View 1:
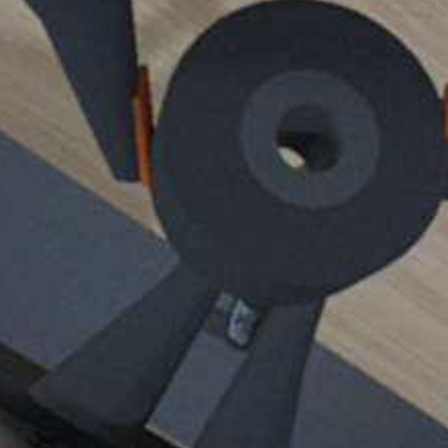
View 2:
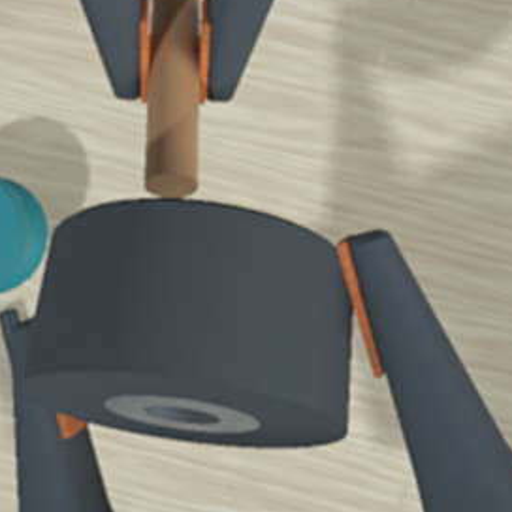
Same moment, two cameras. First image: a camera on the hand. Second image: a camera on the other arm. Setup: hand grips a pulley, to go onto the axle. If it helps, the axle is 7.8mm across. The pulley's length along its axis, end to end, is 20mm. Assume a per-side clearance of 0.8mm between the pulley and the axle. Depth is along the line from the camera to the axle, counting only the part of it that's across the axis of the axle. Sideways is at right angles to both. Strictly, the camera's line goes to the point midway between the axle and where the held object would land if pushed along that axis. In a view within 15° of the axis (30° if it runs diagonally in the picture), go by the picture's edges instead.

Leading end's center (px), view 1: (278, 178)
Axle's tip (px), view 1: (311, 184)
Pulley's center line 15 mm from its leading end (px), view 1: (302, 148)
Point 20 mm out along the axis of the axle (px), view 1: (330, 142)
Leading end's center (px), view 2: (201, 259)
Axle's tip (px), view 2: (171, 186)
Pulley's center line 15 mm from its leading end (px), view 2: (186, 375)
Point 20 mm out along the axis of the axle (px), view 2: (167, 322)
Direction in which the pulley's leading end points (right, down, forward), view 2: [0.13, -0.89, 0.44]
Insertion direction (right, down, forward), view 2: [0.02, -0.89, 0.46]
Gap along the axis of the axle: 14 mm
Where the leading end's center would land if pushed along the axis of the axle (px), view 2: (202, 166)
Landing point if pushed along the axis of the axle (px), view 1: (270, 203)

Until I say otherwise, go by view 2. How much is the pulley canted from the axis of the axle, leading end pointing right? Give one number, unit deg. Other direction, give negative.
6

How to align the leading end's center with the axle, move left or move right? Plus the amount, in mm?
Left, 4 mm

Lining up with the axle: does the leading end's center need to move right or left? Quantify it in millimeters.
Left, 4 mm

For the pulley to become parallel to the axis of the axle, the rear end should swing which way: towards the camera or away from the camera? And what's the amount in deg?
Towards, 1°

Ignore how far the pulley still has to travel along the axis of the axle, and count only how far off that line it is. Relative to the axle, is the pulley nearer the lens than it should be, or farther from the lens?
Nearer

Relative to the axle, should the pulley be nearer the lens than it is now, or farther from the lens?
Farther
